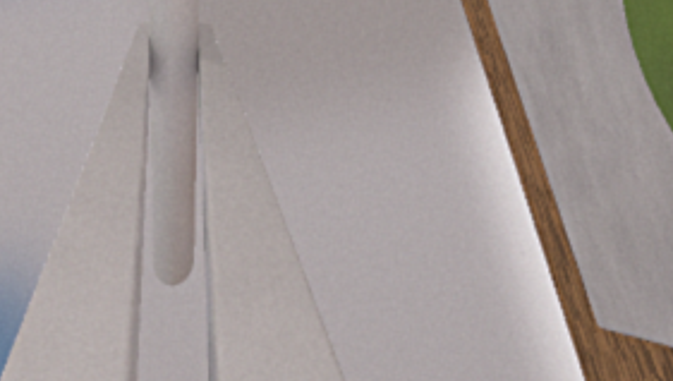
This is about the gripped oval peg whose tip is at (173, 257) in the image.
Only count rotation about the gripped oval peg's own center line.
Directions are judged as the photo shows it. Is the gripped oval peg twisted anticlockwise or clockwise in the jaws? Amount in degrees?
Clockwise, 5°
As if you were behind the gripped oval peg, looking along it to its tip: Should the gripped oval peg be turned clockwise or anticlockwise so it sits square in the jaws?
Anticlockwise
